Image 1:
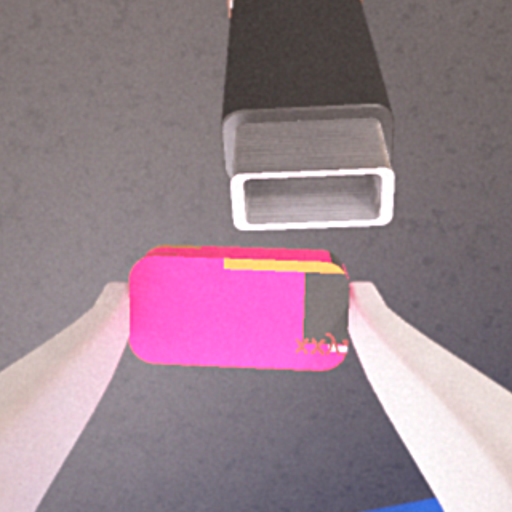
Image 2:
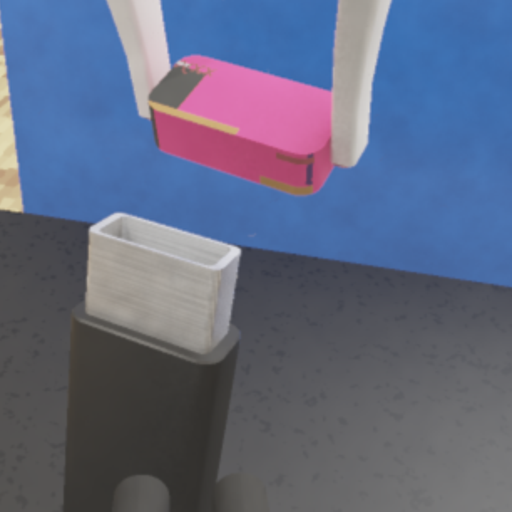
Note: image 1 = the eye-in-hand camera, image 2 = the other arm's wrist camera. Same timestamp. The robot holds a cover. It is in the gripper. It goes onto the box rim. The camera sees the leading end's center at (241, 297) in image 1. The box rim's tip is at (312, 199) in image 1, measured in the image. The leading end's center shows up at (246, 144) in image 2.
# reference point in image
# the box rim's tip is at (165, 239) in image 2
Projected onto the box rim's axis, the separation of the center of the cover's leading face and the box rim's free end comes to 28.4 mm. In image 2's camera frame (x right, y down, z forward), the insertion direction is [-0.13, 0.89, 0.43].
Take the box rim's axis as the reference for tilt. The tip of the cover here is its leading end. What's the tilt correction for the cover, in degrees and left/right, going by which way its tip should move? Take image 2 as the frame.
9.2° left
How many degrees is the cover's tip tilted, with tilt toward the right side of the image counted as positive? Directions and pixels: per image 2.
9.2°
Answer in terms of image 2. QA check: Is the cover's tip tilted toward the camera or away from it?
The tip is tilted 26.2° away from the camera.
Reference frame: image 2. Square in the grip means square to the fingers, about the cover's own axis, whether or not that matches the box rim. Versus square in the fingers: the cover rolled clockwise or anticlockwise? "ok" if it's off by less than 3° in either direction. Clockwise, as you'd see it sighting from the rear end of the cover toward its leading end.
ok
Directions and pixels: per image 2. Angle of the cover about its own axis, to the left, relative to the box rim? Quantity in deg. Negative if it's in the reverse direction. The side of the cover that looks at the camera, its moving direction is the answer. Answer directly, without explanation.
3.8
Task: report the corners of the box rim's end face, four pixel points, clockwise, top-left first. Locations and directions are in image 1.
(231, 175), (393, 168), (390, 223), (235, 229)
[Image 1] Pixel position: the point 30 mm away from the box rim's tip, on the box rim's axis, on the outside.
(319, 281)
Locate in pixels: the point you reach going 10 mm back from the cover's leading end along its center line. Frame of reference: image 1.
(239, 309)
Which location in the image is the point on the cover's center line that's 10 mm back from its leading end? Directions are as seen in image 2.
(245, 111)
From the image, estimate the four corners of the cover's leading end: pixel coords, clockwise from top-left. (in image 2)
(190, 94), (348, 142), (312, 202), (146, 146)
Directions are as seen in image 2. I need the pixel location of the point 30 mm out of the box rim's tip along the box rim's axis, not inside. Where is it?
(176, 126)
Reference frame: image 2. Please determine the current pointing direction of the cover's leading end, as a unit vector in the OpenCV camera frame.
[0.05, 0.62, 0.78]
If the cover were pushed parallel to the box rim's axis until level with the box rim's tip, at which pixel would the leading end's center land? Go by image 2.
(230, 250)
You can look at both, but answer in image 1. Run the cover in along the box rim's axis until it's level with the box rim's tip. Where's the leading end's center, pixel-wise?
(244, 219)
